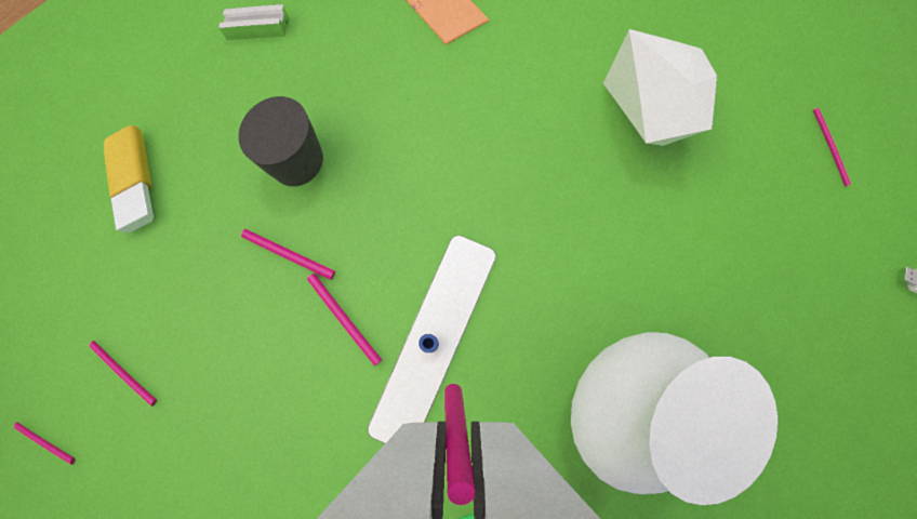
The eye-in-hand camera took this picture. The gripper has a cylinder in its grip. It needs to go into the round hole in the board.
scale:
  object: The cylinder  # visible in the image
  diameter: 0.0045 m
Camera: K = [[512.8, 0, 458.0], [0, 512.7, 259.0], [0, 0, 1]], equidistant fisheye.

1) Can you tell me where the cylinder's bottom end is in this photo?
(453, 391)
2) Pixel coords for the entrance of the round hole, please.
(428, 343)
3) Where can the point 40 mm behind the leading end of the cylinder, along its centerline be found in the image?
(459, 471)
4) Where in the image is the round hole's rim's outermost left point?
(422, 343)
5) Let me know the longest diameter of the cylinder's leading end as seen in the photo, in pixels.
18 px
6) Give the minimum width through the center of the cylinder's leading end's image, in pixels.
17 px
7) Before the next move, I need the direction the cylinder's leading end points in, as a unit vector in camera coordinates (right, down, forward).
[-0.04, -0.10, 0.99]
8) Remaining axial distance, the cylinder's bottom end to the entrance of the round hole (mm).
Can't tell exactly when looking along the axis: roughly 68 to 89 mm. A side view would settle it.
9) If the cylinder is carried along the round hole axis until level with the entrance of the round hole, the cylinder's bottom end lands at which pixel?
(452, 377)
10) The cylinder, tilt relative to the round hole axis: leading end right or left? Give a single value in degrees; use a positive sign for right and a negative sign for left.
-1
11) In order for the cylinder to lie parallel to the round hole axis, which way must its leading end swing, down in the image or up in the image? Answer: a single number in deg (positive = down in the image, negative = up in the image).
16
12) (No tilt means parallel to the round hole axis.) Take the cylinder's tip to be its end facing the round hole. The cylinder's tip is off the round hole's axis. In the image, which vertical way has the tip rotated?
Up
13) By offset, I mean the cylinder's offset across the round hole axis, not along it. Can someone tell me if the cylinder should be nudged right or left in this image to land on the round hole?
It should be nudged left.
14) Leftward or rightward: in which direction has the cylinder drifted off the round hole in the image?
Rightward
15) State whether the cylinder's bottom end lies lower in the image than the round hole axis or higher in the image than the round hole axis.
lower
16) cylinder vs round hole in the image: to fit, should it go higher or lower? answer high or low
high
